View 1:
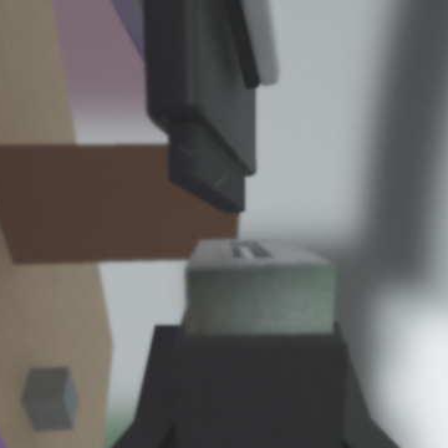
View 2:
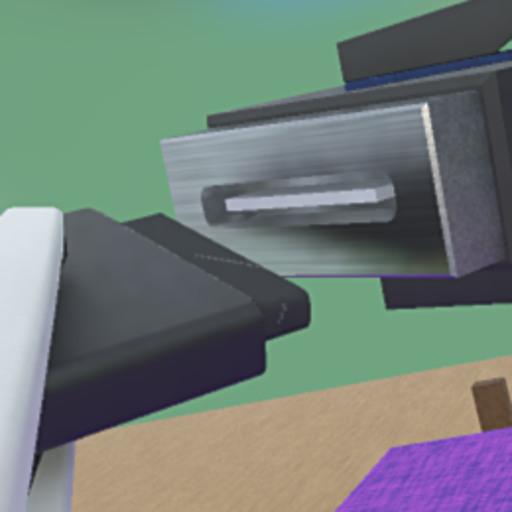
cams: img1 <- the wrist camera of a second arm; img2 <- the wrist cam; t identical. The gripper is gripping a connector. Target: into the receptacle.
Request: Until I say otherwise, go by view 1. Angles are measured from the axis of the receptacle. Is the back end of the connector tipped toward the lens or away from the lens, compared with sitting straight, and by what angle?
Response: Away from the lens, 9°
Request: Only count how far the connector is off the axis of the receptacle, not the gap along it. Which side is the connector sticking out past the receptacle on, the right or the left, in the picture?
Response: left
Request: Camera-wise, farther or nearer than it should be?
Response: Farther
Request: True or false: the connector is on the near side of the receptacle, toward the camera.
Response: False
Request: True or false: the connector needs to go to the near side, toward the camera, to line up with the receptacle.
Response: True
